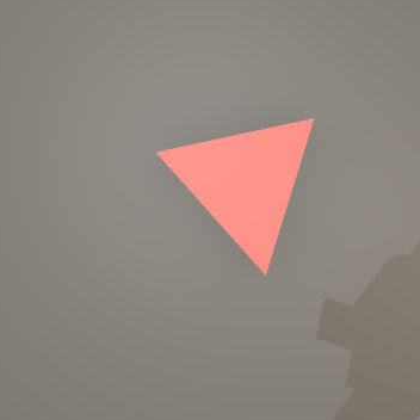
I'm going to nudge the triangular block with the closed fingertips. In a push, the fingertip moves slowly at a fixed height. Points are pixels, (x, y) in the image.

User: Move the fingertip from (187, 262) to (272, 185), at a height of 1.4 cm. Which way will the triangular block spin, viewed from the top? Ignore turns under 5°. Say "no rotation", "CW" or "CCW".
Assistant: CCW
